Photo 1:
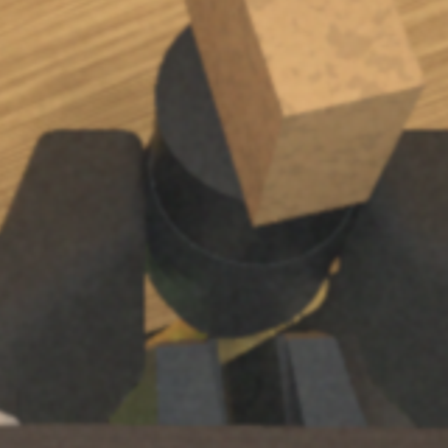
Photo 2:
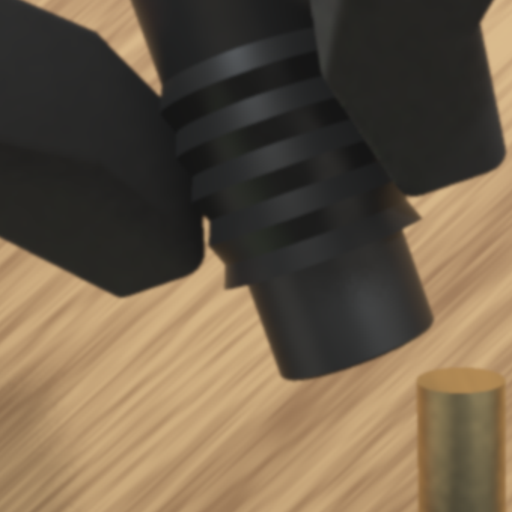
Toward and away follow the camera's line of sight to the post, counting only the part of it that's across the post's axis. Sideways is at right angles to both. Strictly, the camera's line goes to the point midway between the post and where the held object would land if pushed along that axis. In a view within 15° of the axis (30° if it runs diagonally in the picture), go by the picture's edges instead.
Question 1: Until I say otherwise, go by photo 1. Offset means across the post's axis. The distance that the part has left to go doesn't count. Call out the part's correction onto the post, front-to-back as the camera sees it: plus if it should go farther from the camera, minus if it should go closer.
+8.0 mm

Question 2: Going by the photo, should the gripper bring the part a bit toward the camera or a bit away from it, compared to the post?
A bit away from the camera, 8.0 mm.

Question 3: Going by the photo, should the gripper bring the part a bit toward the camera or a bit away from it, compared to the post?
A bit away from the camera, 8.0 mm.

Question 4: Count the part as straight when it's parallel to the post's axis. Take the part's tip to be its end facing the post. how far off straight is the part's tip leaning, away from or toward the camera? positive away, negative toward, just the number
+15°

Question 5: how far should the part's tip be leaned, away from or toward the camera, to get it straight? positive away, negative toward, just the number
-15°

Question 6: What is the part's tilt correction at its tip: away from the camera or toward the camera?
The tip needs 15° toward the camera.

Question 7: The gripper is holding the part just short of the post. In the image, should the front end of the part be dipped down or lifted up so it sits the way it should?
up

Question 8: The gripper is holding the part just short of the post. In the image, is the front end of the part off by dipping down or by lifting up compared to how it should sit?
down

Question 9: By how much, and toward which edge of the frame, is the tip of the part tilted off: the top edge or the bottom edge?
11° toward the bottom edge
